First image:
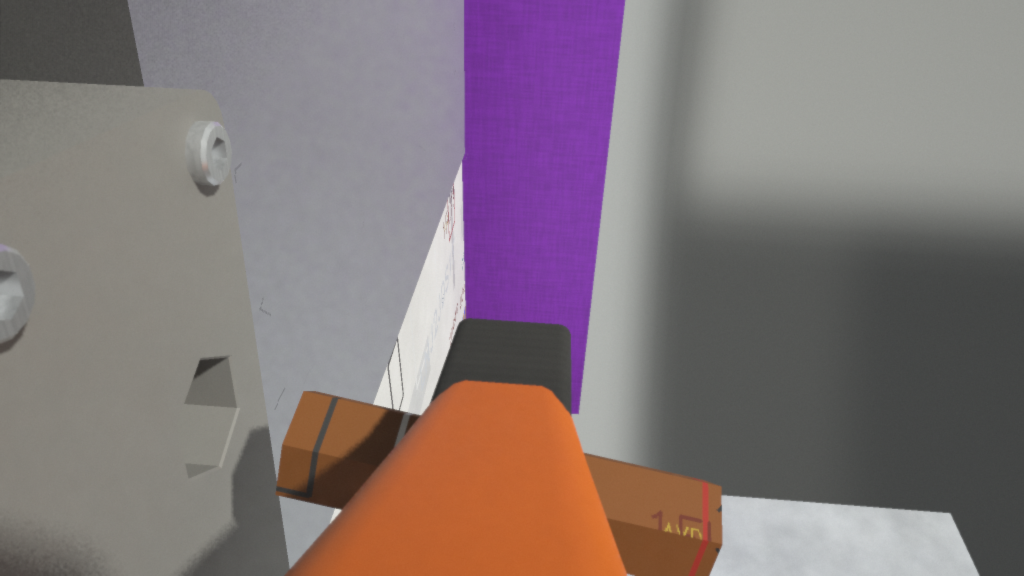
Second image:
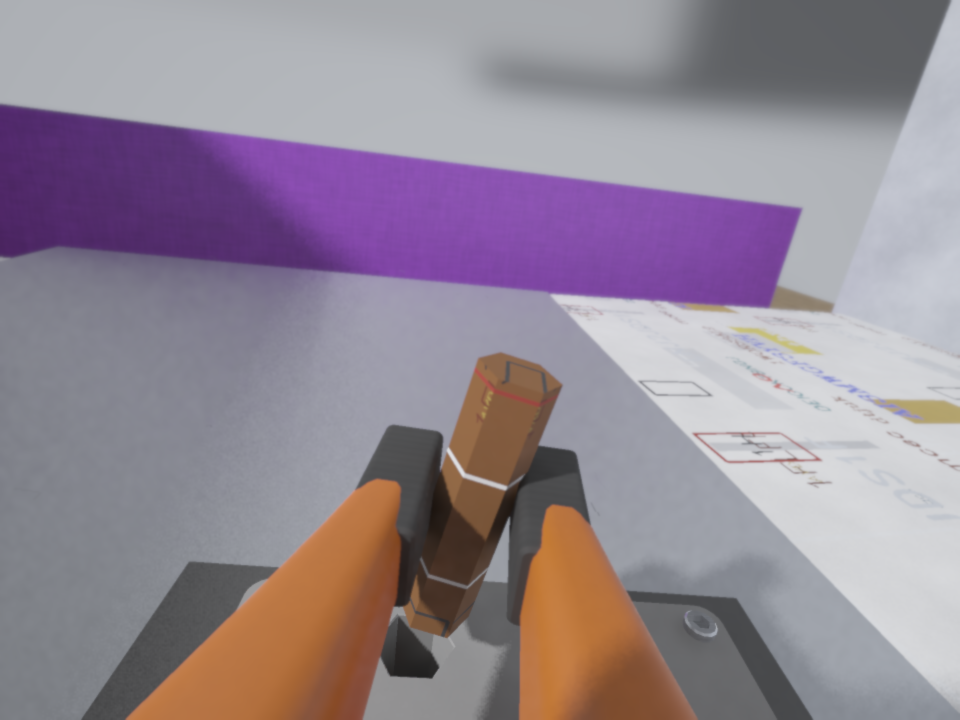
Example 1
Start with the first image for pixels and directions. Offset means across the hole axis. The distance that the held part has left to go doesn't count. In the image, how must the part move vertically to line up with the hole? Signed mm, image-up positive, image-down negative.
+1.8 mm
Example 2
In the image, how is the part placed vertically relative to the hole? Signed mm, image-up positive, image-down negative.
-1.8 mm
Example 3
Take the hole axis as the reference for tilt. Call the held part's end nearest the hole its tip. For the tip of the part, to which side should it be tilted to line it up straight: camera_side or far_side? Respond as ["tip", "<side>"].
["tip", "far_side"]
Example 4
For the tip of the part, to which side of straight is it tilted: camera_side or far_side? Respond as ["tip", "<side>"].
["tip", "camera_side"]
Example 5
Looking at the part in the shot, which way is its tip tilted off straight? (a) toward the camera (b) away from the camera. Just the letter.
a
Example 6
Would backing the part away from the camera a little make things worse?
Yes
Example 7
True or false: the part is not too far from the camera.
False
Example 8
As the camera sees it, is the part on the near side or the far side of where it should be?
the far side
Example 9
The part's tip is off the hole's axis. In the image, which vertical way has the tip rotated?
Up
